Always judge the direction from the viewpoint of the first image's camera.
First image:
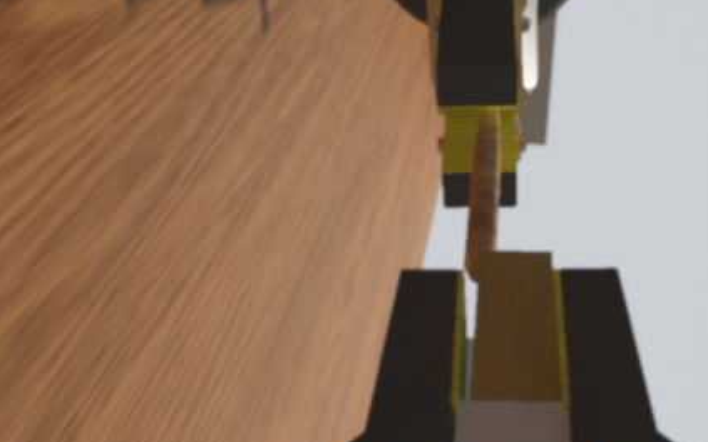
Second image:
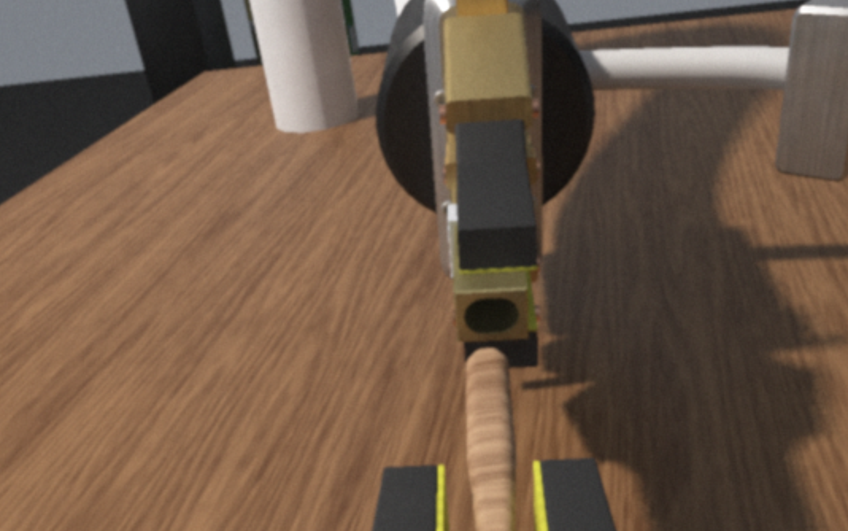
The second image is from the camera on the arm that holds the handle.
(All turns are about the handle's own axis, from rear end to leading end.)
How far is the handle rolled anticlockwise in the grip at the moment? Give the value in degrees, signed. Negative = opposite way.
-6
